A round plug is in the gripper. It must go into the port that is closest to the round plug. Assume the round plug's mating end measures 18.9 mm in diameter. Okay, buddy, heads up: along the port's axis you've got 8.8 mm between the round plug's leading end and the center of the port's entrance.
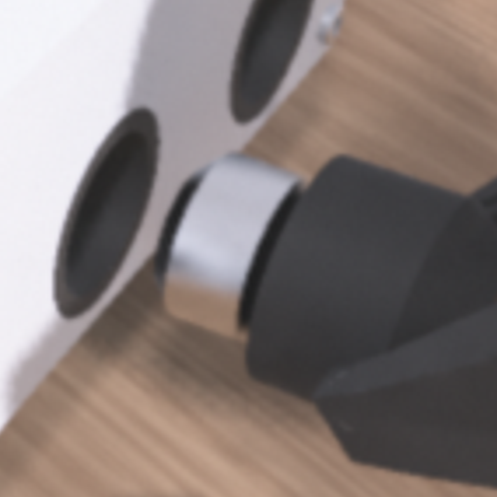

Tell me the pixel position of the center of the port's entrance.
x=107, y=214
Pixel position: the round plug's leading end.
x=182, y=225
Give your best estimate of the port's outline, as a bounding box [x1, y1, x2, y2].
[64, 130, 148, 296]
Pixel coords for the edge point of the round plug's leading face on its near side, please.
x=164, y=219
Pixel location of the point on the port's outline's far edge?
x=133, y=223
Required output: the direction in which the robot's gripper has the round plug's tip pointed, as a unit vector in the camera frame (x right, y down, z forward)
[-0.82, -0.38, 0.43]
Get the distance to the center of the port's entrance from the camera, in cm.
25.3 cm
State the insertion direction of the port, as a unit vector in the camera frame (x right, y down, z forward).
[-0.82, -0.38, 0.43]
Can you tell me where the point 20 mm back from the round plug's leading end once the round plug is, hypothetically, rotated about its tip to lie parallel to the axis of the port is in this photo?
x=353, y=288
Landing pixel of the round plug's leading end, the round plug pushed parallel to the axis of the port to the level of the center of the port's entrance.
x=110, y=200
